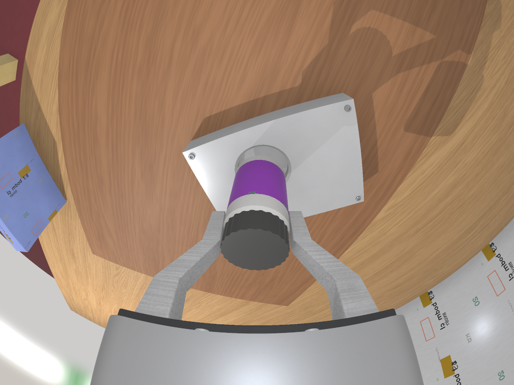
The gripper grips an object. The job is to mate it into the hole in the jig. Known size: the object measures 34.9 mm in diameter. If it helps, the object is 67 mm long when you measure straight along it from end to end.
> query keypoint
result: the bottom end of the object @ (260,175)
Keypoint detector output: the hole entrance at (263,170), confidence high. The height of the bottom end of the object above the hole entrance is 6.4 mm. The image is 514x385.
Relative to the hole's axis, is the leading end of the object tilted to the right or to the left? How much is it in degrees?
2 degrees right
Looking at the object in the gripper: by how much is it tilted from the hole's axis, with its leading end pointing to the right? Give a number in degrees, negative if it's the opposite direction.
2
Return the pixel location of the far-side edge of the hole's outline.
(262,191)
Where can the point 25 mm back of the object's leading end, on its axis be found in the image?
(258,197)
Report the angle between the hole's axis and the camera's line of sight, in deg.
31
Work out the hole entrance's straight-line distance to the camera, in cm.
15.8 cm
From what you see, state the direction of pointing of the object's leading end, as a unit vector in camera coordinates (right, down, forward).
[0.05, -0.60, 0.80]
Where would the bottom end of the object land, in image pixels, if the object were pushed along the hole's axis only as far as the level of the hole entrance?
(260,171)
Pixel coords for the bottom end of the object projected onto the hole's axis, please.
(263,175)
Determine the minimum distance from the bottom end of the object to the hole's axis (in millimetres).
1.9
